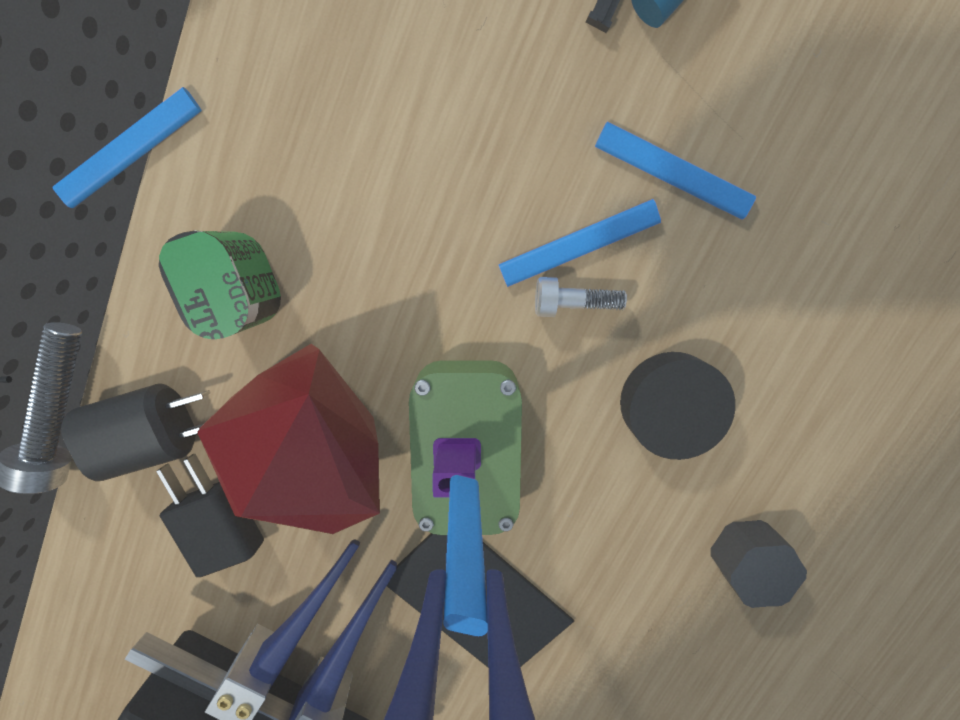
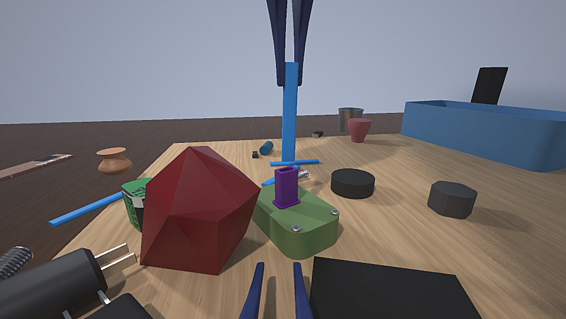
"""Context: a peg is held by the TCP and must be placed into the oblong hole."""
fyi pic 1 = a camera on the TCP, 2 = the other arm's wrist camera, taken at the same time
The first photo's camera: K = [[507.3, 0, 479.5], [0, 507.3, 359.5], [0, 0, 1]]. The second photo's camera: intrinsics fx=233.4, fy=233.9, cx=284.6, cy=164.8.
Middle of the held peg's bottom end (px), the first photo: (464, 482)
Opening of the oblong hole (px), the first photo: (453, 485)
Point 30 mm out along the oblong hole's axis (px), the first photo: (448, 535)
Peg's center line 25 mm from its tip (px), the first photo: (464, 524)
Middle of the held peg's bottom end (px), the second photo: (288, 160)
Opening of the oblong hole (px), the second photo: (286, 169)
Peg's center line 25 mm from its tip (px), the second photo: (289, 125)
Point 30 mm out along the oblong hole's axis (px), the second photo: (286, 126)
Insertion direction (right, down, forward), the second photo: [0.00, 0.93, 0.36]
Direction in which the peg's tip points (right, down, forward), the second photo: [-0.02, 0.94, 0.34]
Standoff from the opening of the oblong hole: 5 mm
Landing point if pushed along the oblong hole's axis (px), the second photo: (288, 166)
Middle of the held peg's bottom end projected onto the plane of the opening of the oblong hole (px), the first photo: (464, 476)
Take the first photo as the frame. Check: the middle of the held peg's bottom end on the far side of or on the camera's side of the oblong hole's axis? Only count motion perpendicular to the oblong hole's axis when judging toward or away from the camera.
Camera's side
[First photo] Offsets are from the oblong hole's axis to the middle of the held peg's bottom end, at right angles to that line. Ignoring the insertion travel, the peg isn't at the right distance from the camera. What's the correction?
Move it farther from the camera.
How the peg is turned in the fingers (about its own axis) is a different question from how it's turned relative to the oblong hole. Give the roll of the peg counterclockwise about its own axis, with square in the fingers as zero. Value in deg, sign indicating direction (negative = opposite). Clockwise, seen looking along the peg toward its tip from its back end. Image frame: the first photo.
-16
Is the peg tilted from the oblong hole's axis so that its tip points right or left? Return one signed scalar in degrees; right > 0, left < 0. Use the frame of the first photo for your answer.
-2
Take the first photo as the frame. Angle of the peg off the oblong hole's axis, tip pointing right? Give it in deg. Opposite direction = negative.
-2
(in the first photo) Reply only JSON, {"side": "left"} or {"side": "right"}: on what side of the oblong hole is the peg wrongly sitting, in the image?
{"side": "right"}
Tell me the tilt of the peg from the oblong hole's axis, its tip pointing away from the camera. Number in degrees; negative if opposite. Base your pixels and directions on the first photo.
0
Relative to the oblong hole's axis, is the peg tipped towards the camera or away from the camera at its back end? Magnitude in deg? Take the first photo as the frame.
0°
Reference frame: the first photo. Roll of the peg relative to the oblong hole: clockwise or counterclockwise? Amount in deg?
16° clockwise
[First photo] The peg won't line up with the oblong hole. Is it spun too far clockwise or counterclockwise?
It's spun 16° too far clockwise.
